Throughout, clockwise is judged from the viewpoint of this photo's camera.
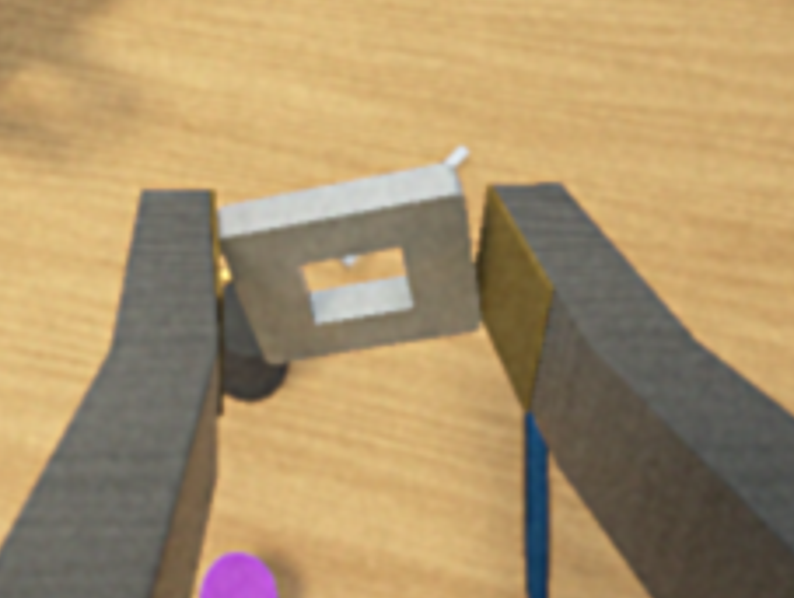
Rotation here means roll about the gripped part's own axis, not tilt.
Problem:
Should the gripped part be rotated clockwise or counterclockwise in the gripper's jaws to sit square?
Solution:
Clockwise
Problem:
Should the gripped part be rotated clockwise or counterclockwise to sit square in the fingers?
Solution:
Clockwise
